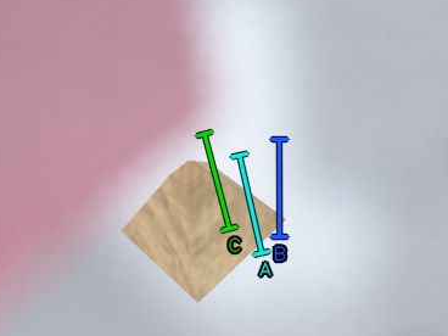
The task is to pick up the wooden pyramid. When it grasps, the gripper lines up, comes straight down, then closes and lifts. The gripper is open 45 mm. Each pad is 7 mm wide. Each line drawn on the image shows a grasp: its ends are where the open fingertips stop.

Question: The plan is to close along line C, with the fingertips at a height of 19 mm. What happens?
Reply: It slips out of the fingers as they lift.
